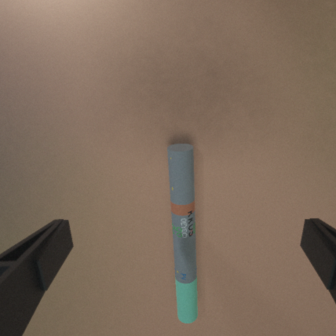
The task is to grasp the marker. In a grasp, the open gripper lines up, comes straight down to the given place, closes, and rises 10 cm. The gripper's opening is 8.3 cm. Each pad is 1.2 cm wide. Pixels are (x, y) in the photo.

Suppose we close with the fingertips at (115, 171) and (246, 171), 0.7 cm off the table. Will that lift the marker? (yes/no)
yes
